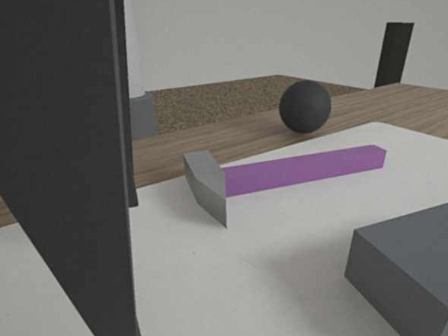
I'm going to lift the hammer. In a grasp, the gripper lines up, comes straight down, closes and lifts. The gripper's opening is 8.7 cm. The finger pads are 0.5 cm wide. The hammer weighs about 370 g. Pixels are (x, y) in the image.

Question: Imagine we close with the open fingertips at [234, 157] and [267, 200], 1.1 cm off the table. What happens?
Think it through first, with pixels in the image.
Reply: Way in: clear.
The fingers overlap it by 0.7 cm from their tips.
Width at the pads: 2.1 cm
Once gripped, the pads press on it head-on.
Weight: about 370 g
Center of mass: [218, 178], 2.7 cm horizontally from the middle of where it's gripped
The pads can hold that.
Answer: It's held firmly, and lifts cleanly.
